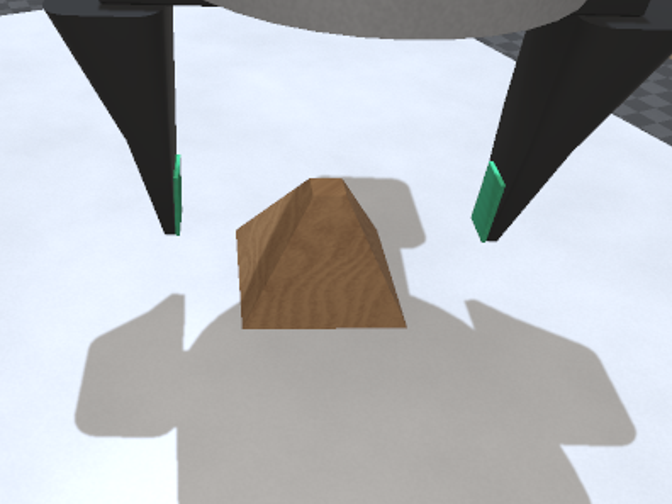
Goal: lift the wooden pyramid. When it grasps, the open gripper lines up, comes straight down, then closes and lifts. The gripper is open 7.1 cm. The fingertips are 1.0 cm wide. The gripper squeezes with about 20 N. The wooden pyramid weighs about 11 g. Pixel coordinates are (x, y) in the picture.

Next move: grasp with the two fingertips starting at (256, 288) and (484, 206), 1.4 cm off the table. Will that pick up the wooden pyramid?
No
